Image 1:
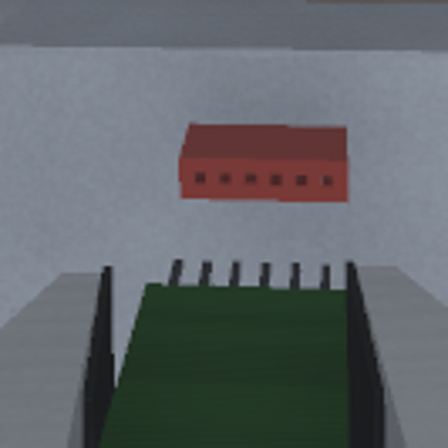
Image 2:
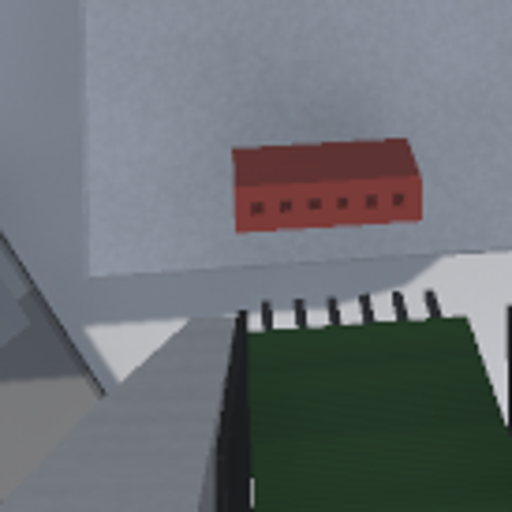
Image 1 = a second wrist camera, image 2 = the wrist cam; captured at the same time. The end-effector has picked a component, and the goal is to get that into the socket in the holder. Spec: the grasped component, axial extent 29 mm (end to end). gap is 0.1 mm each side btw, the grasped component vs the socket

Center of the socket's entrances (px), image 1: (263, 180)
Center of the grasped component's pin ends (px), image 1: (251, 266)
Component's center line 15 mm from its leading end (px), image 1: (238, 364)
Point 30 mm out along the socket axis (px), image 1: (240, 346)
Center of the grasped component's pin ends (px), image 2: (348, 300)
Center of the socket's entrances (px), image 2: (328, 204)
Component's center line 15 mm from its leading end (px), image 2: (370, 410)
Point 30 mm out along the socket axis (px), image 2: (366, 390)
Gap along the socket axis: 17 mm
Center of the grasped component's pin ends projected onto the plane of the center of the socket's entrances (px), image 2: (328, 204)
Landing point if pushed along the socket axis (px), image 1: (263, 180)

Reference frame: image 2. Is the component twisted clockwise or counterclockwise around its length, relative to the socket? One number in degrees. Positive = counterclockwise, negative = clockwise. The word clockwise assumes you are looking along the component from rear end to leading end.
0

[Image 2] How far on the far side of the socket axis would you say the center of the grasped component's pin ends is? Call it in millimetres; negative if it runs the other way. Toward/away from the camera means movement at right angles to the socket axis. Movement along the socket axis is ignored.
0

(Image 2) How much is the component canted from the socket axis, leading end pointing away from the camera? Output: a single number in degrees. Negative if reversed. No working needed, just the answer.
0
